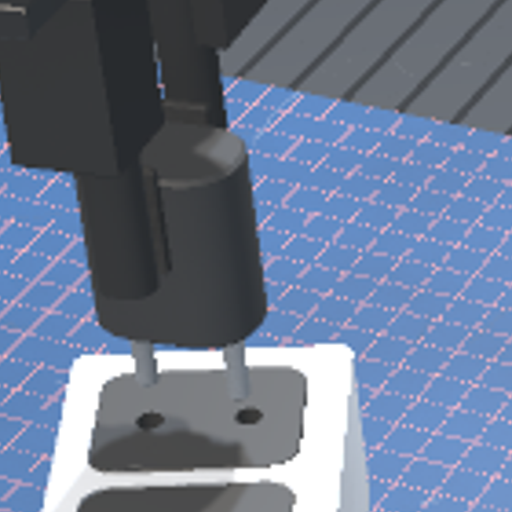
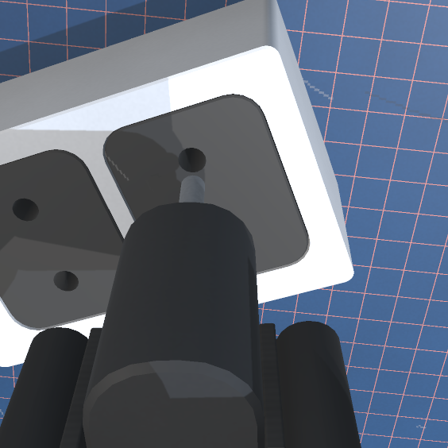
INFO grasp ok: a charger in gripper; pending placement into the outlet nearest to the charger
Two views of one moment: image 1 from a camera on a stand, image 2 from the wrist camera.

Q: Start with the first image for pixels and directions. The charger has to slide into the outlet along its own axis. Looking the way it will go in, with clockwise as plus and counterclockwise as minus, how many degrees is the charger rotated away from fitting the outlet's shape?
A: +18°
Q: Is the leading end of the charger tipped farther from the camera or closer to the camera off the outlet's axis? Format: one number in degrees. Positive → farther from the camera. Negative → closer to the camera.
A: -3
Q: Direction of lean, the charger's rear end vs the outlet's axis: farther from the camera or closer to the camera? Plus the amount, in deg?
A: Farther, 3°
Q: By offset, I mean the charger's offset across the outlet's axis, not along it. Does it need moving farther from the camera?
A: Yes.
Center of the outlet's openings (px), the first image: (199, 418)
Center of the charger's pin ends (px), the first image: (194, 388)
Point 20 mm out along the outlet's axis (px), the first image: (186, 334)
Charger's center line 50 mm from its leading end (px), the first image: (160, 162)
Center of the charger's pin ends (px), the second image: (196, 228)
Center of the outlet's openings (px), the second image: (209, 199)
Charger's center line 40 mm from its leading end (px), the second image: (182, 387)
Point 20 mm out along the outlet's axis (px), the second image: (201, 260)
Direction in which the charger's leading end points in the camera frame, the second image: [0.00, -0.44, 0.90]
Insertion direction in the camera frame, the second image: [0.04, -0.45, 0.89]
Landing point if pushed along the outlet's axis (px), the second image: (199, 203)
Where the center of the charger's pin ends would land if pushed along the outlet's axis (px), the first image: (199, 425)
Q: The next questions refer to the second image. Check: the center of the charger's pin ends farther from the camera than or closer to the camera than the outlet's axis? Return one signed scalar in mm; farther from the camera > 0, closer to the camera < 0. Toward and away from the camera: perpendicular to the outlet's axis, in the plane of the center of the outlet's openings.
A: 1.2
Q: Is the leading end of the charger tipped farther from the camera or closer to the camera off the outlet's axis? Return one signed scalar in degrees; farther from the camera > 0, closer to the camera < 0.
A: 1
